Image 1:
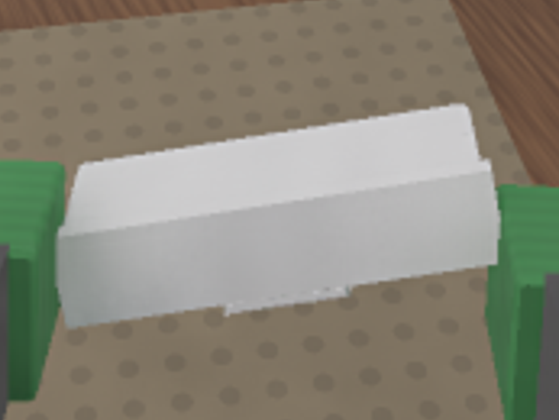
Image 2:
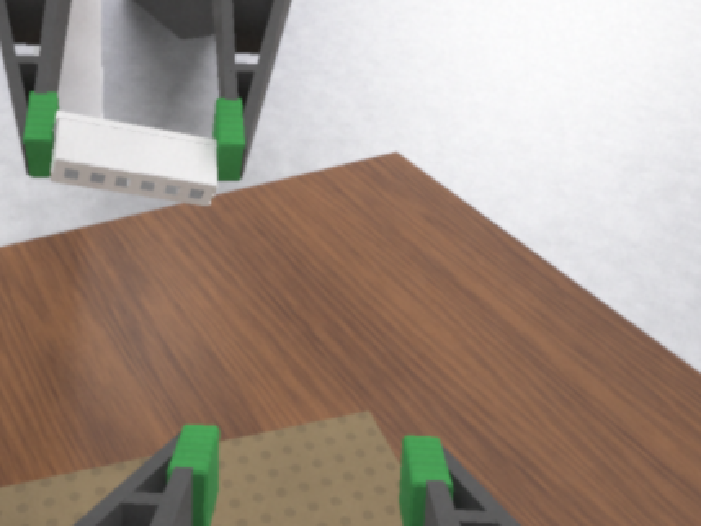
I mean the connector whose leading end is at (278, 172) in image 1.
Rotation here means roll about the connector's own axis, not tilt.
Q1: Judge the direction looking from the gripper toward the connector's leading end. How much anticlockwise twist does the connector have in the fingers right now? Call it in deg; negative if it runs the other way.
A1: 13

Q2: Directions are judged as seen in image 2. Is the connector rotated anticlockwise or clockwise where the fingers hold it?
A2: clockwise

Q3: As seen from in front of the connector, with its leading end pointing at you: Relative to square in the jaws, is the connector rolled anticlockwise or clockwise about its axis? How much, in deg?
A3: clockwise, 13 deg
